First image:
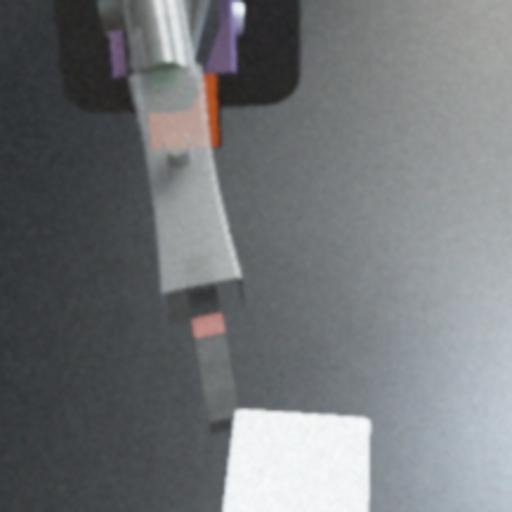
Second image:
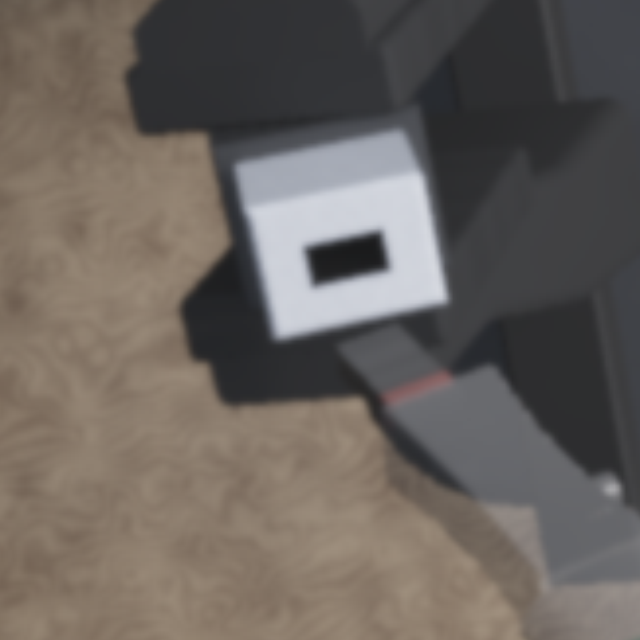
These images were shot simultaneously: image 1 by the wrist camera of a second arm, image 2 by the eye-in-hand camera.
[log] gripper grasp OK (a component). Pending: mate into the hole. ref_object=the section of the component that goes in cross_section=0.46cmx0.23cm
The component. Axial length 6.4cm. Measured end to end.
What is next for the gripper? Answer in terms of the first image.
Tilt the component's rear end 17° right and 20° to the far side, pivoting on its tip. Twist it 3° counterclockwise, as seen from its rear end. Shift the component 5.7 mm right. Then guide it straight in.

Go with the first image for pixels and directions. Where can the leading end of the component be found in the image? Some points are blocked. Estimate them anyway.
(225, 425)

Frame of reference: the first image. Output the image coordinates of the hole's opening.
(299, 455)

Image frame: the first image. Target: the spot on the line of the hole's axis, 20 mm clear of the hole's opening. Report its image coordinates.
(314, 247)

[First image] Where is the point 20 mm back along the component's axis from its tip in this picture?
(184, 186)

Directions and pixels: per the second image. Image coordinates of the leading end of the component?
(367, 348)

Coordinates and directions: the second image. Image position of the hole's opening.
(347, 258)

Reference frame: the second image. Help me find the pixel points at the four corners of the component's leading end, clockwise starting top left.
(334, 345), (396, 323), (398, 350), (337, 373)

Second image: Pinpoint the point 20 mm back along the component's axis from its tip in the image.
(522, 509)

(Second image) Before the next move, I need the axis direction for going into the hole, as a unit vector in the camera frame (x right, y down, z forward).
[-0.22, -0.31, 0.93]

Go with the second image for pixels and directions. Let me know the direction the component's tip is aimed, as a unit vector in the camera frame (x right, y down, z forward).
[-0.56, -0.47, 0.69]

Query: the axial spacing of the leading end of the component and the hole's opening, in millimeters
2.1

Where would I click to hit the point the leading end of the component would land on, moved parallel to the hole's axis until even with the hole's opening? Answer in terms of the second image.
(363, 337)

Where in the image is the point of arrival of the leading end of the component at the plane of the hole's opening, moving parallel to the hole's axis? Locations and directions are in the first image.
(222, 450)
